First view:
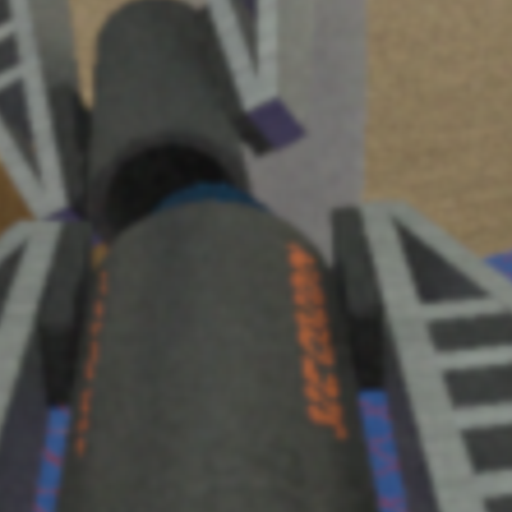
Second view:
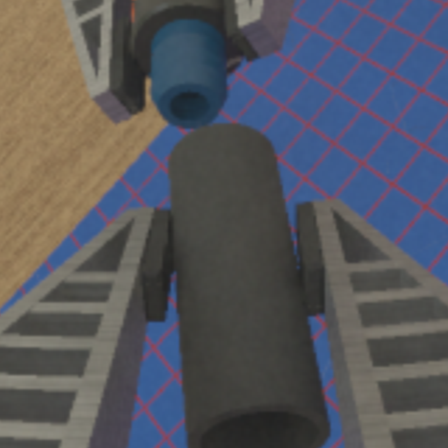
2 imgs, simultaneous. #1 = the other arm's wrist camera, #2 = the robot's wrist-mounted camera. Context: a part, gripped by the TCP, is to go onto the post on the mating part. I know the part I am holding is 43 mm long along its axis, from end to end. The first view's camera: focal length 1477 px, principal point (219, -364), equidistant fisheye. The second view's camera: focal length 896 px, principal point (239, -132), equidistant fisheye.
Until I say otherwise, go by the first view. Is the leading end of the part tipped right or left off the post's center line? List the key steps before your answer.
Leading end at (171, 204)
30 mm back along its center line: (160, 92)
If it were straight, that would be at (176, 95)
The difference has a component of 16.8 px left
At about 9.21 px/mm, that's 16.8 / 9.21 = 1.8 mm
Its tail end leans asin(1.8 / 30) = 3° that way, so its leading end points right
So: Right

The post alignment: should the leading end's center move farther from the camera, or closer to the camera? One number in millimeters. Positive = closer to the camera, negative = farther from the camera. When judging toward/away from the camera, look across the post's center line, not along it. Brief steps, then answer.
The first view: leading end at (171, 204), post at (212, 234)
The second view: leading end at (222, 161), post at (189, 106)
Let g be the gap along the axis, d the offset away from the first view's camera, and s the offset to the right in the first view
s ≈ -3.5 mm
In the first view it looks 2.7 mm out along the axis: 0.42 g - 0.91 d - 0.03 s = 2.7
In the second view it looks 7.7 mm out along the axis: 0.67 g + 0.6 d + 0.43 s = 7.7
Solving: g = 11.5 mm, d = 2.5 mm
So: 2.5

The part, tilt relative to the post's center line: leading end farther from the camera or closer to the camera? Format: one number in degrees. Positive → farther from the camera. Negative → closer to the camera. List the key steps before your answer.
Leading end at (171, 204)
30 mm back along its center line: (160, 92)
If it were straight, that would be at (176, 95)
The difference has a component of 2.6 px closer to the camera
At about 8.55 px/mm, that's 2.6 / 8.55 = 0.3 mm
Its tail end leans asin(0.3 / 30) = 1° that way, so its leading end points farther from the camera
So: 1
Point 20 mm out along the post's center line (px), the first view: (210, 146)
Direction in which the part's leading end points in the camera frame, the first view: [0.07, 0.04, -1.00]
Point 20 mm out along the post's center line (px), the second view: (191, 209)
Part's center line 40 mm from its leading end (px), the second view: (255, 414)
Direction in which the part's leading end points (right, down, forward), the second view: [-0.10, -0.42, 0.90]
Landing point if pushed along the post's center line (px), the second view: (218, 105)
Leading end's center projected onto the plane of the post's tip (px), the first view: (168, 259)

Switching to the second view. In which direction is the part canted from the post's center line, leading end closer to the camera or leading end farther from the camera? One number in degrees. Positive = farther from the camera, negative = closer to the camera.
2

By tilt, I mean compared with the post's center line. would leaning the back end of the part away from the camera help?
yes
